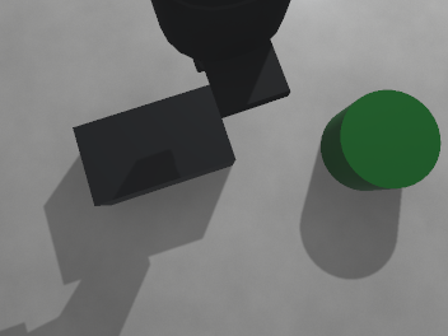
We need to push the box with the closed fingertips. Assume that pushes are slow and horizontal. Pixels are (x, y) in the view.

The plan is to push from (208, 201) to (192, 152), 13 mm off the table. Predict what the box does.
It slides, and turns counterclockwise by about 25° (seen from above).
